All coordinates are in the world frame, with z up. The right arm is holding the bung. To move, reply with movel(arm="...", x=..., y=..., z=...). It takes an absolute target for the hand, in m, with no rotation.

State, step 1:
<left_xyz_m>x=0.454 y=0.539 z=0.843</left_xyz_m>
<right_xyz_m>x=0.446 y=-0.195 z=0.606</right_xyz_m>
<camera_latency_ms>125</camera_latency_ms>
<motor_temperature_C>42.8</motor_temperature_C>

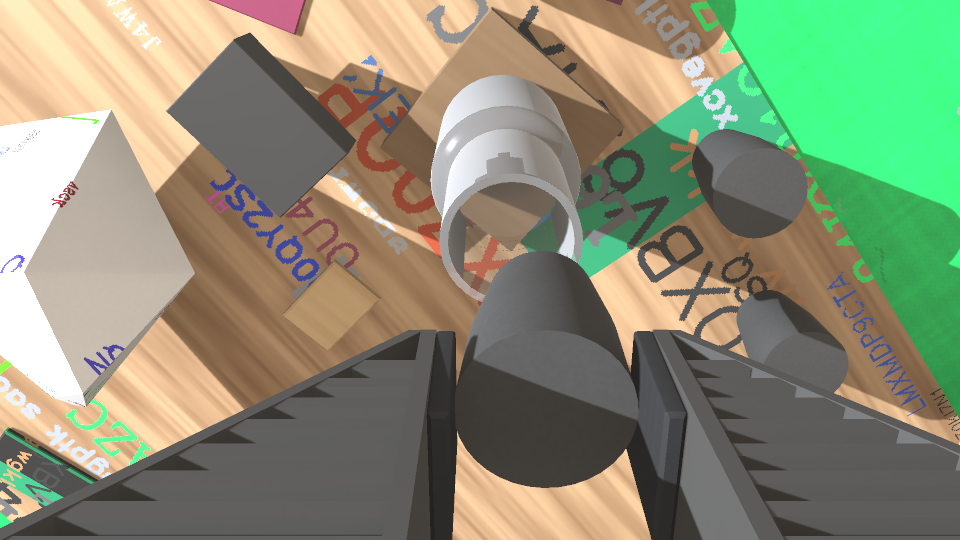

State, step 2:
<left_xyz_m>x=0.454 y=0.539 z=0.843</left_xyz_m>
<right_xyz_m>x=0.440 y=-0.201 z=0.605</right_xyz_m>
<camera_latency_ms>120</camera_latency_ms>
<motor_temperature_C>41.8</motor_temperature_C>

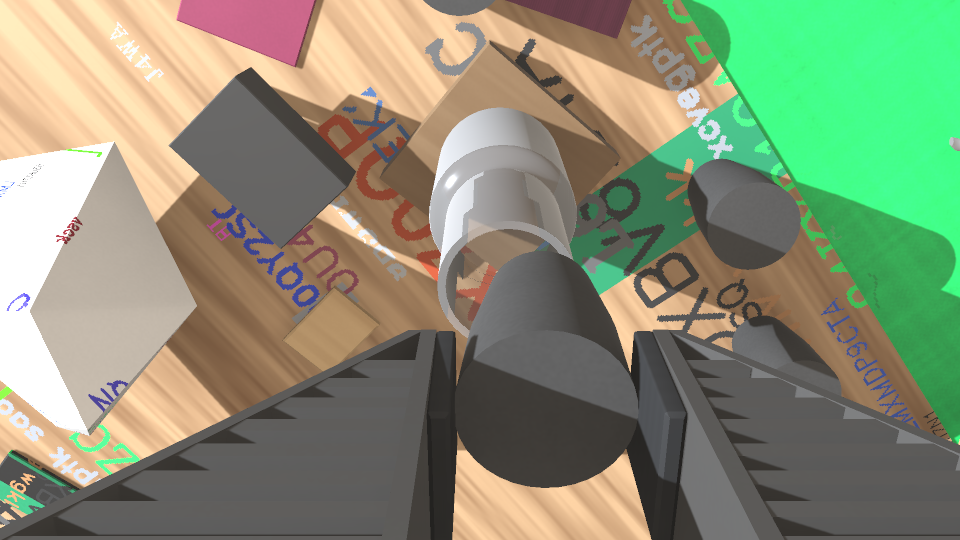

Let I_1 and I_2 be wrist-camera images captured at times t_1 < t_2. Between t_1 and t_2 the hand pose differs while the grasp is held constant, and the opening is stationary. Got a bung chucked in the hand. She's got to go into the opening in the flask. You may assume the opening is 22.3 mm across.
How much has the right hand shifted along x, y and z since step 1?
x=-0.006 y=-0.006 z=-0.001
